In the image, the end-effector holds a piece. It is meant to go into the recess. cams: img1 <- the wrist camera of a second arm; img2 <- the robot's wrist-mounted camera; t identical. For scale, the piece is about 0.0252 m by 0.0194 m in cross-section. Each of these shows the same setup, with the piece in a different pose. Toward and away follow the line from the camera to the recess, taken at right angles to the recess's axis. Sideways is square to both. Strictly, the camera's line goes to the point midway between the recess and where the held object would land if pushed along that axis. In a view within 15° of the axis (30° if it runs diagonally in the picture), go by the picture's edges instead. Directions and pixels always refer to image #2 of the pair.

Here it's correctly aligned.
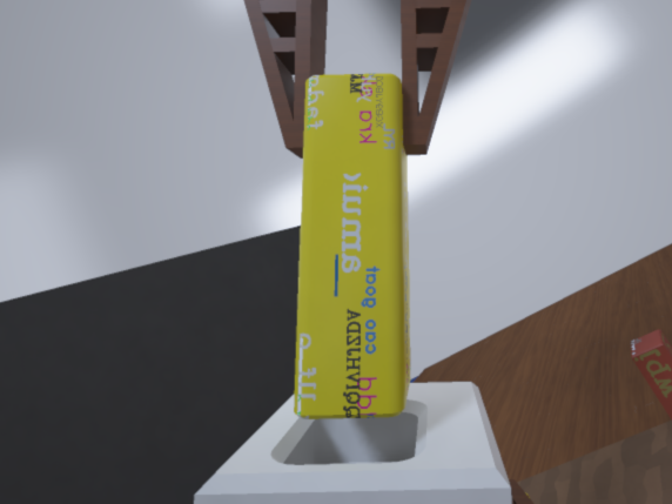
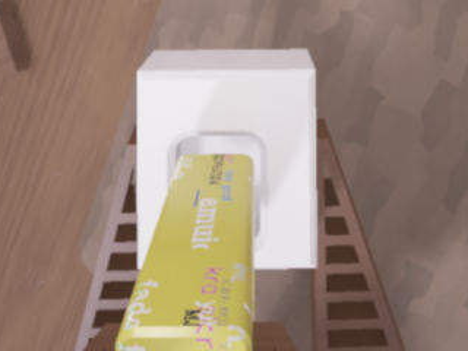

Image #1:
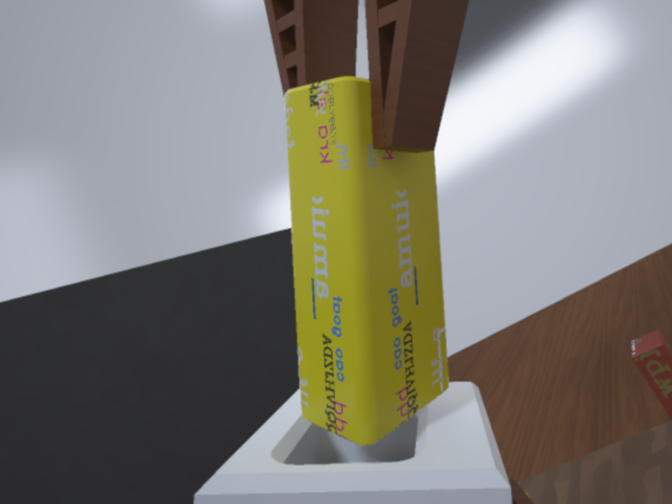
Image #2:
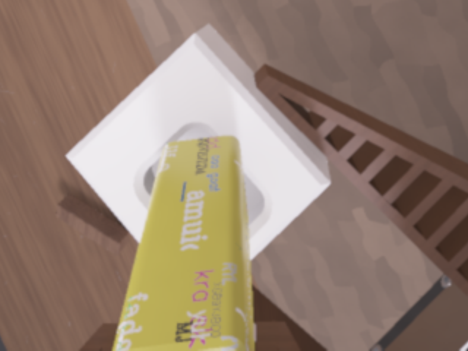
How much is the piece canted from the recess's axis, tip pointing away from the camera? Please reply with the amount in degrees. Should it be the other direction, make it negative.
-6
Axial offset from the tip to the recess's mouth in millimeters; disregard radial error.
3.6 mm

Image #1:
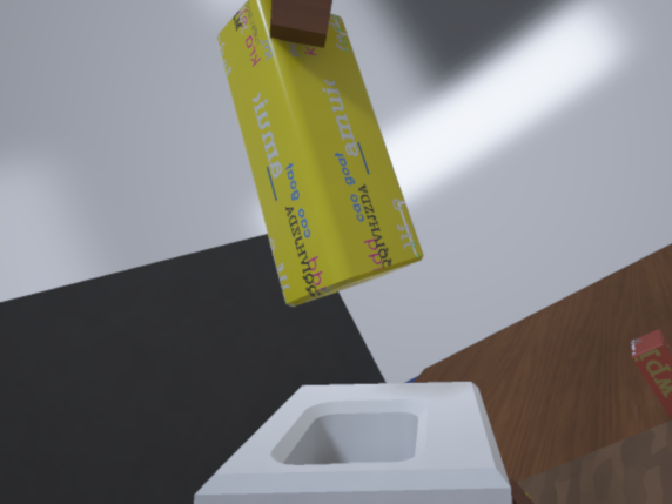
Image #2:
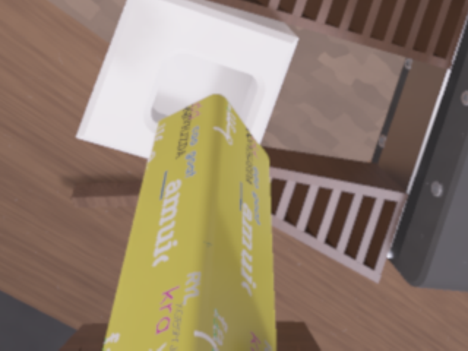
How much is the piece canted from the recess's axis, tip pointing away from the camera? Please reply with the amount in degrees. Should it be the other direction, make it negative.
-15
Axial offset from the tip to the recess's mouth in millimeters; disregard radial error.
26.8 mm
